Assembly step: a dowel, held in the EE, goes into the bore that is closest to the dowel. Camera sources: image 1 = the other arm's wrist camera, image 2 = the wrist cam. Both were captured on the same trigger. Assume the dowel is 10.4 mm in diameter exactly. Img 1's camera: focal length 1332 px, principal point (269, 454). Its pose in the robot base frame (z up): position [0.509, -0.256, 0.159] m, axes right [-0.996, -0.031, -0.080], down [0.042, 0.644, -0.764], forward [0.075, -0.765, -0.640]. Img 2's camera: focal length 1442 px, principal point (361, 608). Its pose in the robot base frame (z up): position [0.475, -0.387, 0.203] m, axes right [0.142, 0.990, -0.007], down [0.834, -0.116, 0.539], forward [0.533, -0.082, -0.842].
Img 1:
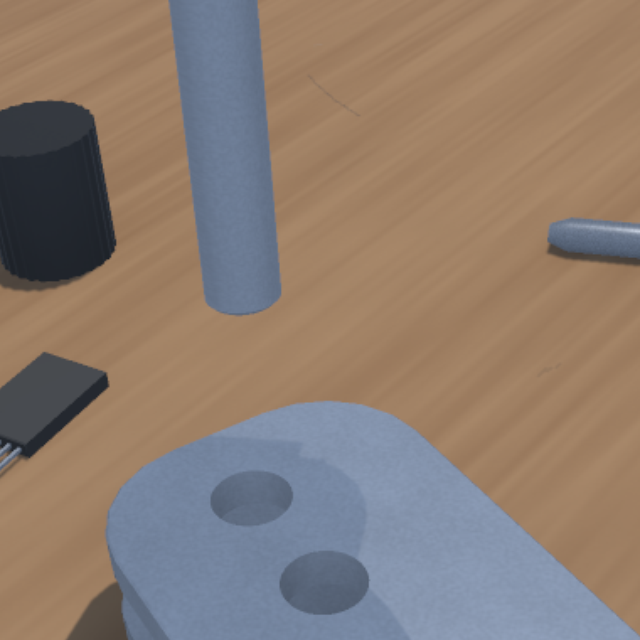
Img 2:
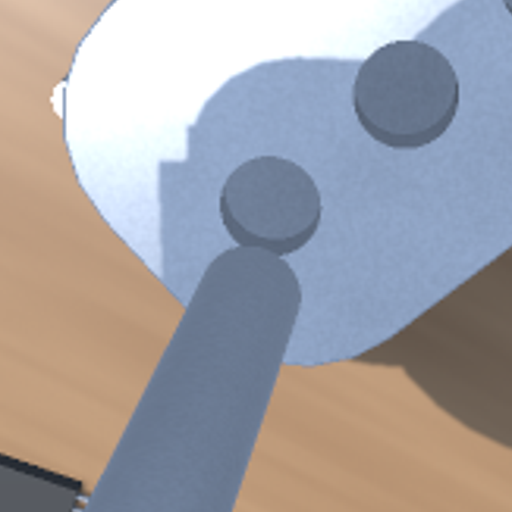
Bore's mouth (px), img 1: (251, 497)
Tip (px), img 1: (243, 299)
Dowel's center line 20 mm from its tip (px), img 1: (229, 159)
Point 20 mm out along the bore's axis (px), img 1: (239, 394)
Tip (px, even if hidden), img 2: (252, 292)
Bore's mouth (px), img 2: (270, 207)
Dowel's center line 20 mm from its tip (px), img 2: (219, 371)
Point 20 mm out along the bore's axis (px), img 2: (260, 260)
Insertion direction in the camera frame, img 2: [0.01, -0.54, 0.84]
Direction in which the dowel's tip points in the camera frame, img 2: [0.09, -0.55, 0.83]
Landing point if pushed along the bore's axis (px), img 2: (272, 189)
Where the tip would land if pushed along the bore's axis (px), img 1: (265, 499)
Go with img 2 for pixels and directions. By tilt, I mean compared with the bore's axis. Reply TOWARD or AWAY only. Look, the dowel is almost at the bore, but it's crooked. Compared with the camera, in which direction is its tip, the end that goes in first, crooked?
TOWARD
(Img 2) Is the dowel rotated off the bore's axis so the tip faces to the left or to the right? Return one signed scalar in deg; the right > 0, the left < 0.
+4
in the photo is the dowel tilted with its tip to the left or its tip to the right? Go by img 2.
right
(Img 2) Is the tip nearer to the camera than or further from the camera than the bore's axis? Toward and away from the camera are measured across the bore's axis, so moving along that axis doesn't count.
Nearer
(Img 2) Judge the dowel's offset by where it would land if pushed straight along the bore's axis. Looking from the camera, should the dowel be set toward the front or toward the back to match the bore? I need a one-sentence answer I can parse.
It should be set toward the back.
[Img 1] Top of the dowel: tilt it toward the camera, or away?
Toward
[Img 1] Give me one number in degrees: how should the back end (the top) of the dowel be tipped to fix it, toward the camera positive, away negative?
+5°
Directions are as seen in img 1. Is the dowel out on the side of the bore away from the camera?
No
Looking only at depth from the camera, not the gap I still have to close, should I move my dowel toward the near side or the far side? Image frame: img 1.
Toward the far side.
